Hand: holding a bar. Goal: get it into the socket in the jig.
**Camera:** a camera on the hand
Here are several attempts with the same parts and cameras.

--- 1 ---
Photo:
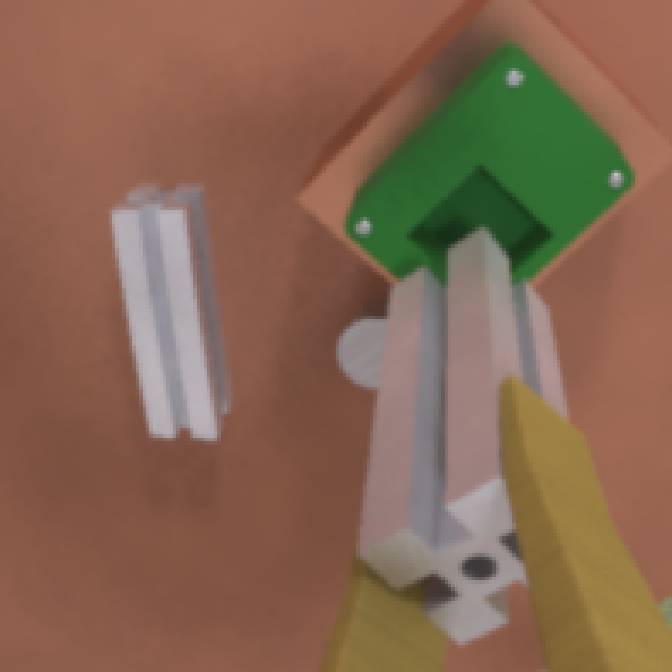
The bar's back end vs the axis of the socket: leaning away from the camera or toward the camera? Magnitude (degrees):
Away, 1.9 deg
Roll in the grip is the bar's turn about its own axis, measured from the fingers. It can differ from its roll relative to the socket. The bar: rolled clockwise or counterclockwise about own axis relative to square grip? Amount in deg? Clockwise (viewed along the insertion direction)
Clockwise, 9.6 deg
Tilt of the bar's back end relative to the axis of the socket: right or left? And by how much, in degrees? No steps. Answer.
Right, 0.6 deg
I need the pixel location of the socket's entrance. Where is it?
(480, 235)
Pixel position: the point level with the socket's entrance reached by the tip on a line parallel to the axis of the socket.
(470, 254)
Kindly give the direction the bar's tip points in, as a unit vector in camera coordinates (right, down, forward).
[-0.02, -0.39, 0.92]

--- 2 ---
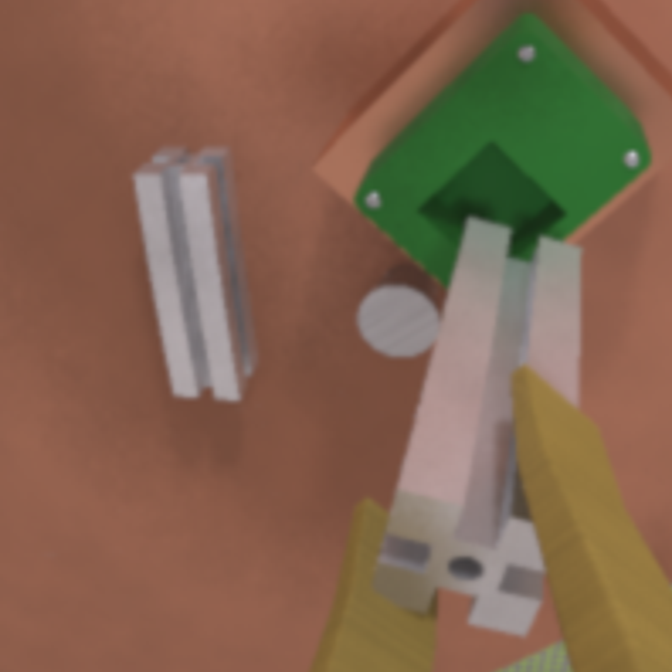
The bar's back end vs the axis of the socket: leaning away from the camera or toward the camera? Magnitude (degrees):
Away, 2.1 deg
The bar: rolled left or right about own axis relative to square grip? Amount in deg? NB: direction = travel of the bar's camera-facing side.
Left, 30.5 deg
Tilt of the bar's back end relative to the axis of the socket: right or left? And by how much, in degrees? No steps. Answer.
Left, 2.0 deg
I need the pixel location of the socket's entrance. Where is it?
(491, 212)
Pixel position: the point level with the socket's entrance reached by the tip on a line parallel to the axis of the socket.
(513, 236)
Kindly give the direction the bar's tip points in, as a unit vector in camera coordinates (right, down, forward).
[0.11, -0.44, 0.89]
